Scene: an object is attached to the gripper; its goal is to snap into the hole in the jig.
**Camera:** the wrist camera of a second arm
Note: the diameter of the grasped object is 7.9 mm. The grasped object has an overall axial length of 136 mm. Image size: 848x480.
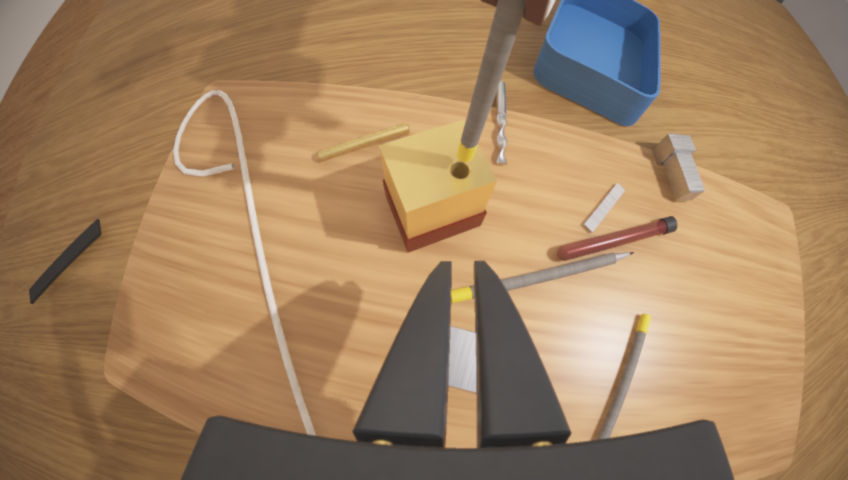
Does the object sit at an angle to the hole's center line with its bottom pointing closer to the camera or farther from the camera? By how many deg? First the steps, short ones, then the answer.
Bottom at [464, 156]
50 mm back along its center line: [486, 86]
If it were straight, that would be at [480, 84]
The difference has a component of 1.4 px closer to the camera
At about 1.94 px/mm, that's 1.4 / 1.94 = 0.7 mm
Its back end leans asin(0.7 / 50) = 1° that way, so its bottom points farther from the camera
Final answer: farther, 1°
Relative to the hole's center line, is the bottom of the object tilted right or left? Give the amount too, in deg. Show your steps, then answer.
Bottom at [464, 156]
50 mm back along its center line: [486, 86]
If it were straight, that would be at [480, 84]
The difference has a component of 6.3 px right
At about 2.81 px/mm, that's 6.3 / 2.81 = 2.2 mm
Its back end leans asin(2.2 / 50) = 3° that way, so its bottom points left
Final answer: left, 3°
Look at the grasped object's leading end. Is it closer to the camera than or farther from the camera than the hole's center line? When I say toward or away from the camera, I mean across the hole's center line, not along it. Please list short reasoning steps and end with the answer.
Bottom at [464, 156], hole at [459, 169]
Gap along the axis ≈ 9.1 mm
Pushed straight in, it lands at [462, 165]
Its miss has a component of 4.4 px farther from the camera
Scale that way ≈ 1.72 px/mm
Offset = 4.4 / 1.72 = 2.6 mm
Final answer: farther
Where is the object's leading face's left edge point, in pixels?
[458, 154]
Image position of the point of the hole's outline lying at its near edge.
[458, 177]
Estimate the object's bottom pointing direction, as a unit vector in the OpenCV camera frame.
[-0.06, 0.29, 0.96]
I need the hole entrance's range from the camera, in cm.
17.7 cm
